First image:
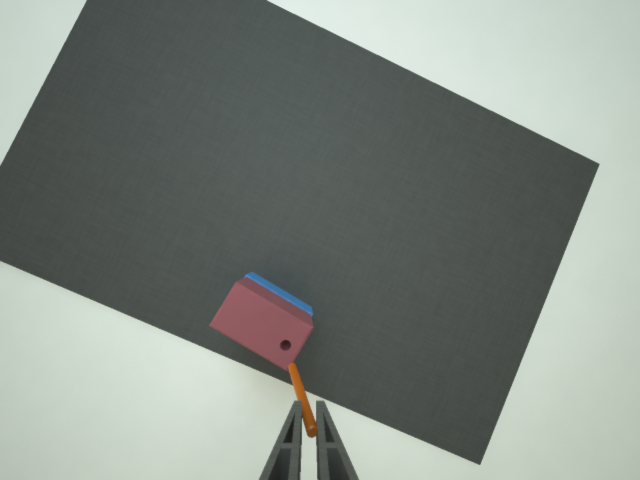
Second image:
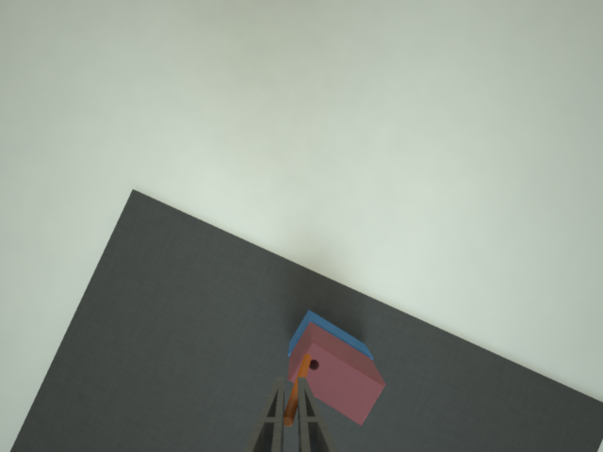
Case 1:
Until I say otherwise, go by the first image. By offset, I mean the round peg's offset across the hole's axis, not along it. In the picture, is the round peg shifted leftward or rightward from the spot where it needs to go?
It's shifted rightward.
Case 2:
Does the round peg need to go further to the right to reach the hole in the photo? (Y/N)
N
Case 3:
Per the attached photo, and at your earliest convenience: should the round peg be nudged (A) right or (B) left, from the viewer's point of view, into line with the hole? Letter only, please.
B
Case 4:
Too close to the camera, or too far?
Too far.
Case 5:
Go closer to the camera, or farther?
Closer.
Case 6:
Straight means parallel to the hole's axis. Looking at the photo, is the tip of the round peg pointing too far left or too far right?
It's pointing too far left.
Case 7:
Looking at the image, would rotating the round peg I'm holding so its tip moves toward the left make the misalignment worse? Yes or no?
Yes
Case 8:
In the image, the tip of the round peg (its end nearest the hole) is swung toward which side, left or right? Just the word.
left
